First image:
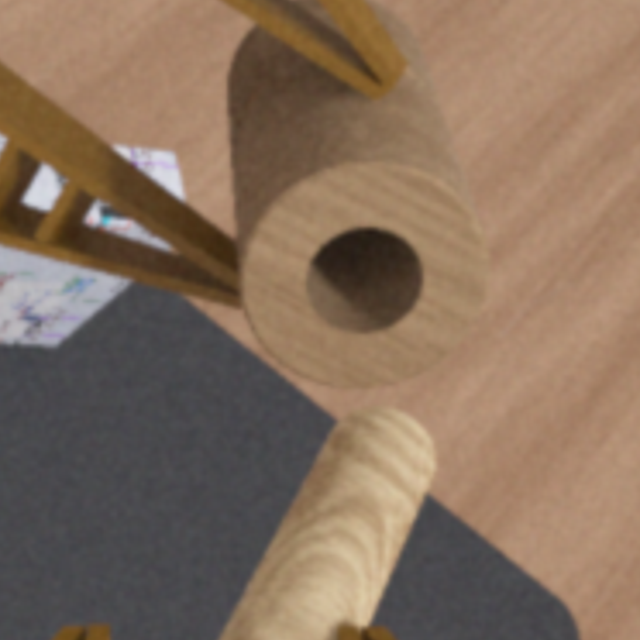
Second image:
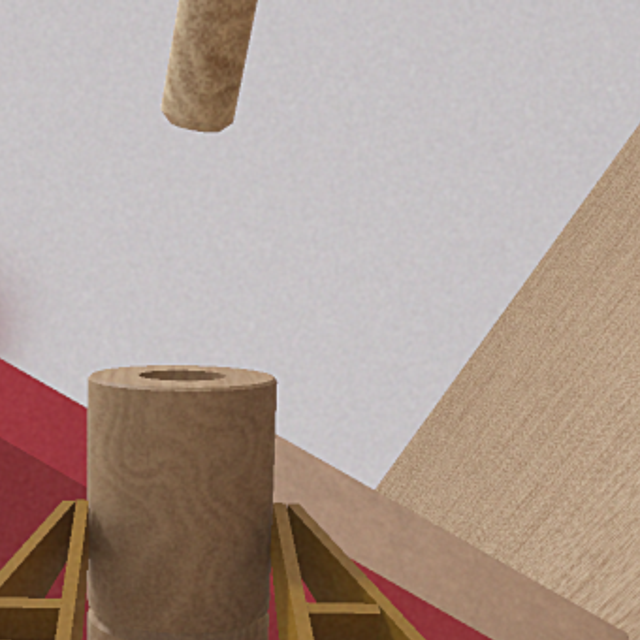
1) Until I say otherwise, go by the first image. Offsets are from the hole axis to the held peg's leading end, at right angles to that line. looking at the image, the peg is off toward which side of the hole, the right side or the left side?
the left side

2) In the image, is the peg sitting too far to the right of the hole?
No

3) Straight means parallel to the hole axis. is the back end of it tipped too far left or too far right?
left

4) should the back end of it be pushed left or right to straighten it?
right

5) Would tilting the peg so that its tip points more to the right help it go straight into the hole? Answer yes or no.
no
